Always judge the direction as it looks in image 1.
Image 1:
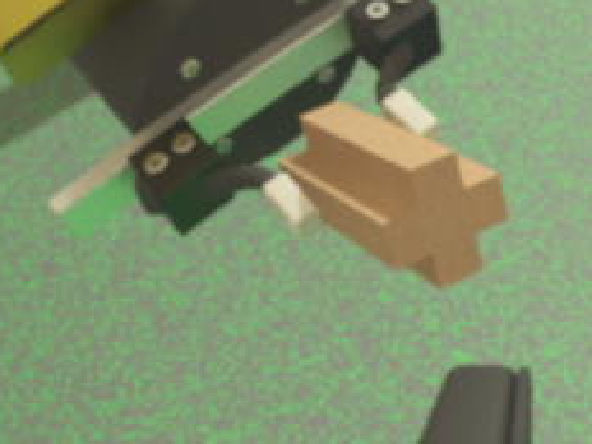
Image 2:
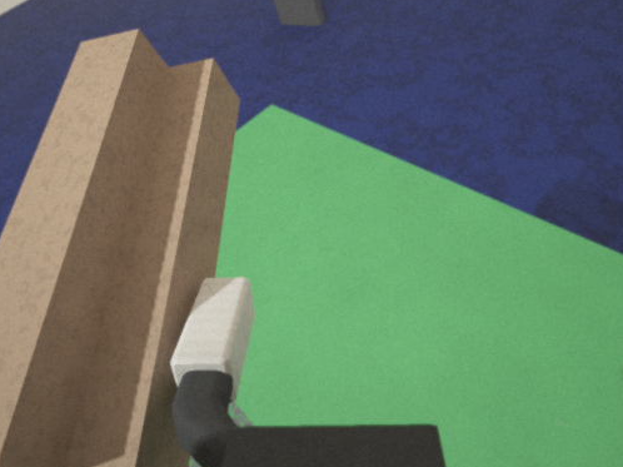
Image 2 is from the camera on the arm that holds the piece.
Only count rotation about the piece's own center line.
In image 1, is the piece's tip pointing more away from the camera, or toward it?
Toward

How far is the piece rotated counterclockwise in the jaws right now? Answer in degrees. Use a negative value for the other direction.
-13
